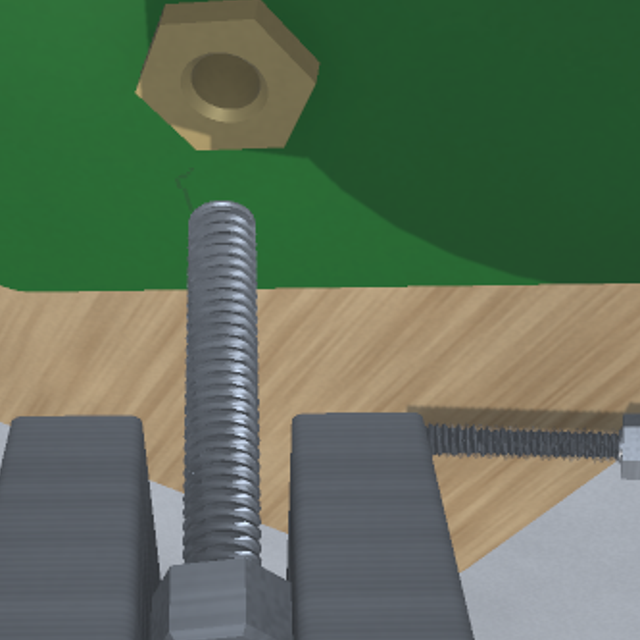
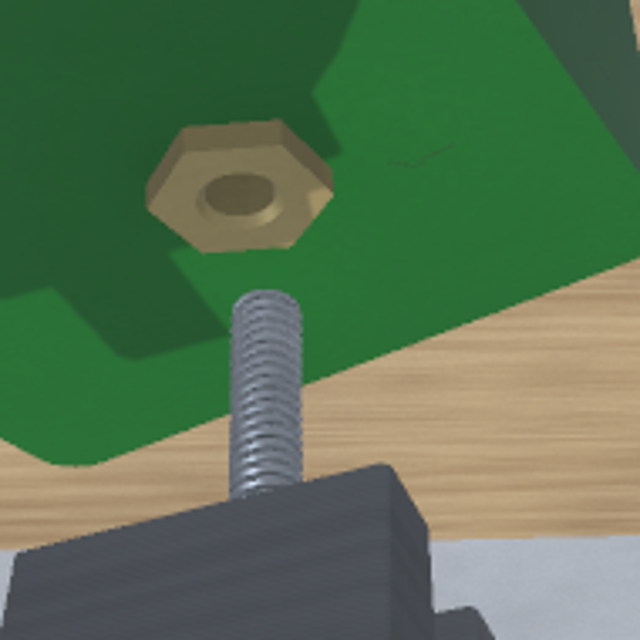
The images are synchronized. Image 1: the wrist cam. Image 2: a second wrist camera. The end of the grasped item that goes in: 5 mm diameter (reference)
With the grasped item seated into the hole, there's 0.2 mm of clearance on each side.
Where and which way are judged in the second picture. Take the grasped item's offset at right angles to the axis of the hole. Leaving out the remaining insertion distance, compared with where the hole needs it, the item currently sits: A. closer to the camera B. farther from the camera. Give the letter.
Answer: A

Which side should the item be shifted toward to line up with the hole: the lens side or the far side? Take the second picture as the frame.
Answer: the far side

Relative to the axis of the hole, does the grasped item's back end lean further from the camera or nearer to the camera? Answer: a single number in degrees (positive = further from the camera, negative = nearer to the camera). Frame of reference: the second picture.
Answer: -9
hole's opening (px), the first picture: (224, 88)
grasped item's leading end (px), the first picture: (222, 221)
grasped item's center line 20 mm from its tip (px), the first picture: (221, 454)
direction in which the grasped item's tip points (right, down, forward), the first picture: [-0.01, -0.84, 0.54]
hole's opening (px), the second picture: (240, 202)
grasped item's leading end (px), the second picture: (266, 311)
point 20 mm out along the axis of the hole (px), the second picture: (252, 437)
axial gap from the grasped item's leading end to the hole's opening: 11.3 mm
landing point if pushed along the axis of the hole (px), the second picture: (259, 180)
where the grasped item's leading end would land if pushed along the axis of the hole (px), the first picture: (246, 113)
